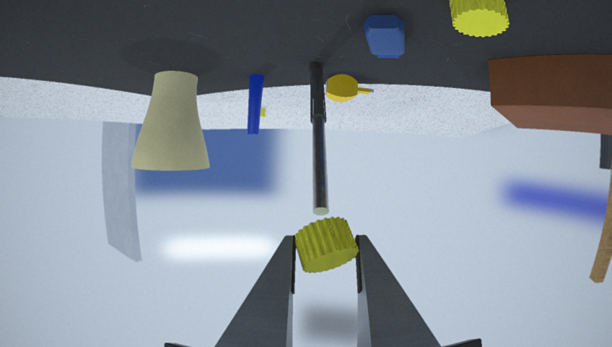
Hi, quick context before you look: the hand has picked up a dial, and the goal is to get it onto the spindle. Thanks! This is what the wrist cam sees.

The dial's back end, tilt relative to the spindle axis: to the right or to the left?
Right
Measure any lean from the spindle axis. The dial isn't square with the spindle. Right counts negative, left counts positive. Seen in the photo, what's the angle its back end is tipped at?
-16.5°
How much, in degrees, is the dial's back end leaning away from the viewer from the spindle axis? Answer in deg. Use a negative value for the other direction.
1.2
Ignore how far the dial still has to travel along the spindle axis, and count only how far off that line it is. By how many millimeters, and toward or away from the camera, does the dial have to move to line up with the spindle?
3 mm toward the camera.
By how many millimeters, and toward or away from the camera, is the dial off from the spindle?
3 mm away from the camera.
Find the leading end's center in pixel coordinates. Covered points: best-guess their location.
(321, 231)
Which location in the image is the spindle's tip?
(320, 211)
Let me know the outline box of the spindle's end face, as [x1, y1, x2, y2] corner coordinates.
[312, 207, 329, 215]
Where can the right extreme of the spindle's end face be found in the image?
(329, 211)
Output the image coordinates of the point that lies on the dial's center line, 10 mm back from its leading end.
(328, 252)
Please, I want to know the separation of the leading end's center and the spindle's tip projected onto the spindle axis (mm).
8
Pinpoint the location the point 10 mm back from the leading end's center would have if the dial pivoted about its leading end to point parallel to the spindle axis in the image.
(321, 253)
